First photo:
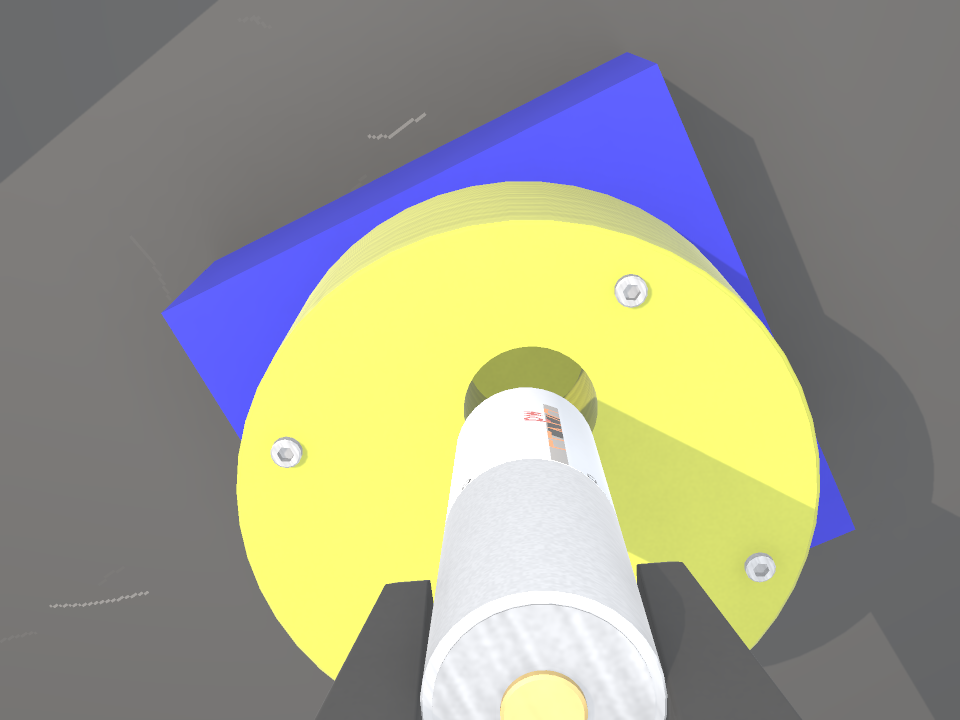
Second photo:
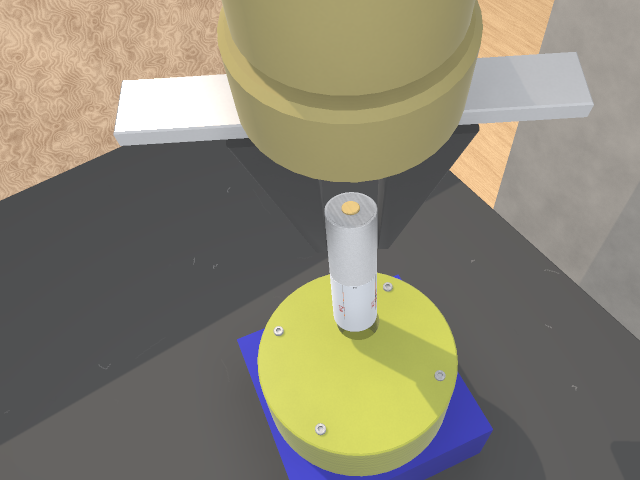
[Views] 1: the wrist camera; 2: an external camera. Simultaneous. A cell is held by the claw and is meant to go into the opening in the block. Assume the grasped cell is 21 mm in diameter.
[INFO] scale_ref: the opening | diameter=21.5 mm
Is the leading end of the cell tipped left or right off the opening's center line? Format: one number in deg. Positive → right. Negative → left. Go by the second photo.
0.7

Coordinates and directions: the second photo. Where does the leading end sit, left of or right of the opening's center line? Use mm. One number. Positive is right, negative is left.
-1

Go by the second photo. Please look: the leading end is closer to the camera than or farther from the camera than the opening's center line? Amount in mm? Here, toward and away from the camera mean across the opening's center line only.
Closer, 2 mm

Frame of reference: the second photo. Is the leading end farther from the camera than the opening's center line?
No

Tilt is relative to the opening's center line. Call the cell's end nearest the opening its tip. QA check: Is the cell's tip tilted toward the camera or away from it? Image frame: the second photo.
The tip is tilted 6.9° toward the camera.
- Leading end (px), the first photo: (525, 454)
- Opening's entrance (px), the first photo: (530, 410)
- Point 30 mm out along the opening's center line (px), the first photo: (540, 495)
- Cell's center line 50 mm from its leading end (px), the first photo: (536, 602)
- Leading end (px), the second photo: (355, 314)
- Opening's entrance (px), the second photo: (358, 320)
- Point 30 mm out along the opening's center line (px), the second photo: (357, 289)
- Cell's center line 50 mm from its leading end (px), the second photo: (352, 243)
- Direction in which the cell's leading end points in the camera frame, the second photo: [0.06, 0.67, 0.74]
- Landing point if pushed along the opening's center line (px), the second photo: (355, 325)
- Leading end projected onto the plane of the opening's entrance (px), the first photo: (523, 424)

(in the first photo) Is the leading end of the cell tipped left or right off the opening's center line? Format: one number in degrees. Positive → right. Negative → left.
0.2
